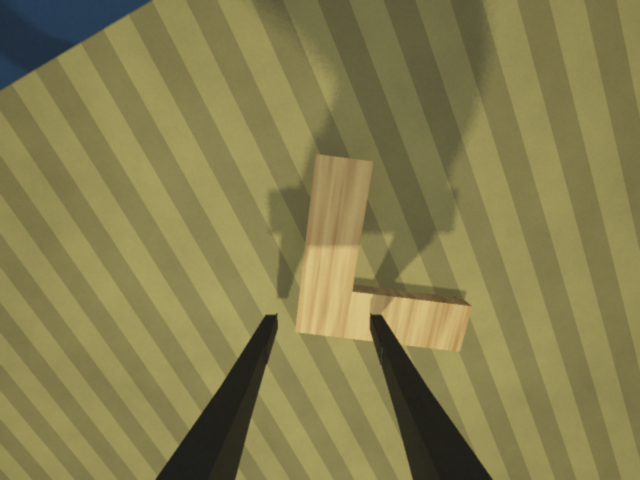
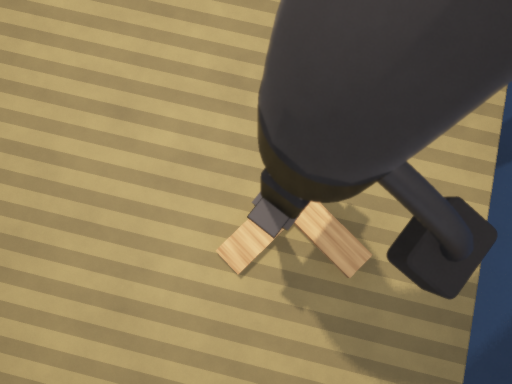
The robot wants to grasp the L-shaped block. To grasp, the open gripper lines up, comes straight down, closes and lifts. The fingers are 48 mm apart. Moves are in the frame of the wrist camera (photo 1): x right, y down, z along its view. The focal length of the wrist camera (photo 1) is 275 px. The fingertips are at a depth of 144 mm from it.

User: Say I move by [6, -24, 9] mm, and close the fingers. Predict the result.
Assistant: It's held firmly, and lifts cleanly.
